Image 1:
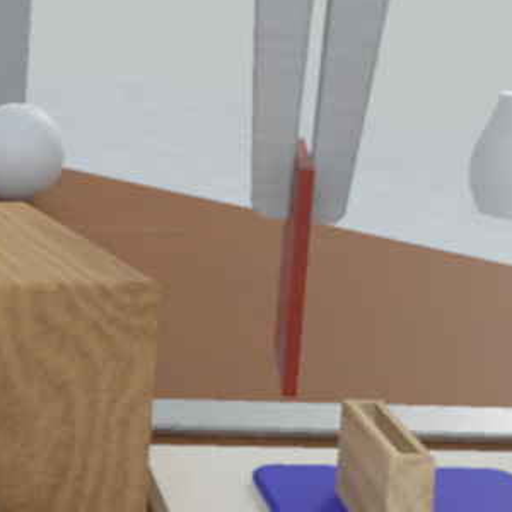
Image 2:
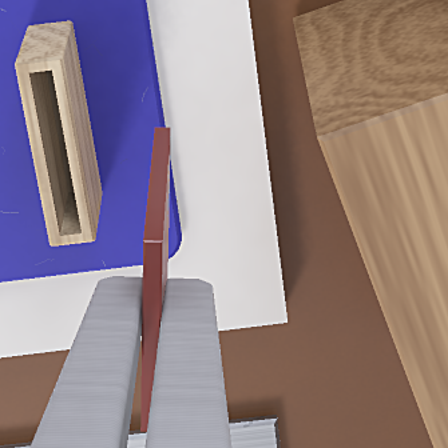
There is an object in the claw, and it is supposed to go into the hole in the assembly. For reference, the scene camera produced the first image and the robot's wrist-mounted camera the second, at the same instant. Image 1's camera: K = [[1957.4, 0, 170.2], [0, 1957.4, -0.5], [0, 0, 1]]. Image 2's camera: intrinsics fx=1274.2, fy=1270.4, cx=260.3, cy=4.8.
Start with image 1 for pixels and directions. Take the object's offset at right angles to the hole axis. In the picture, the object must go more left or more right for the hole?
More right
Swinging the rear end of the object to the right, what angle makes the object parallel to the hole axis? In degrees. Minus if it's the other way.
-1
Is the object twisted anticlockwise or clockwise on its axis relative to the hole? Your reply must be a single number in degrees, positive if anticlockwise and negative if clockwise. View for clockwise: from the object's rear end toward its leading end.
-9
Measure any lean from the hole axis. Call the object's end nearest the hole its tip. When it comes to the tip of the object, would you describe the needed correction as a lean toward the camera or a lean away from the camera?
Toward
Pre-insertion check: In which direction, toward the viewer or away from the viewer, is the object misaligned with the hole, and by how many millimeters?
Away from the viewer, 3.6 mm
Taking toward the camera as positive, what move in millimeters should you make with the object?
3.6 mm
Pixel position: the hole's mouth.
[386, 426]
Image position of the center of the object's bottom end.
[284, 371]
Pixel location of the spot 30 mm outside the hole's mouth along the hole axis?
[401, 216]
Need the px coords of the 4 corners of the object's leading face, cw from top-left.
[273, 346], [287, 347], [296, 398], [281, 397]
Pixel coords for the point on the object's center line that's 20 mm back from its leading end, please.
[295, 235]
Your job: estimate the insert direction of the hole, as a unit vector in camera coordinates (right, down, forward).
[-0.06, 1.00, 0.06]
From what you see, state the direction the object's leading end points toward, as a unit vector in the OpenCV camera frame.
[-0.07, 0.99, 0.11]
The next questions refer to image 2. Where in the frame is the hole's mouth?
[56, 155]
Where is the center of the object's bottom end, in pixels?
[161, 209]
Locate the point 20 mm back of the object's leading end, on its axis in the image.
[155, 284]
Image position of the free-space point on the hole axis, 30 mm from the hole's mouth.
[28, 273]
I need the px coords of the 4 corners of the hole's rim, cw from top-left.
[28, 72], [52, 70], [81, 233], [59, 236]
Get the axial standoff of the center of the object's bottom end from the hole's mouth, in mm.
5.7 mm
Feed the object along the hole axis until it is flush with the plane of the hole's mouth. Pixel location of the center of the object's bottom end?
[162, 189]
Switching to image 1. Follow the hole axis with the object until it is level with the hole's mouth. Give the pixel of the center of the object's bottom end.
[282, 410]
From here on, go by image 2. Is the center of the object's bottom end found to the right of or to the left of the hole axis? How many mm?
Right, 15.0 mm
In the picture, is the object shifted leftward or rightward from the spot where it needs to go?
It's shifted rightward.
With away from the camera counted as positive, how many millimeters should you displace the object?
-3.2 mm
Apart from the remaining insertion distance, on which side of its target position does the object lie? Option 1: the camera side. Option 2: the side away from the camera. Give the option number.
2
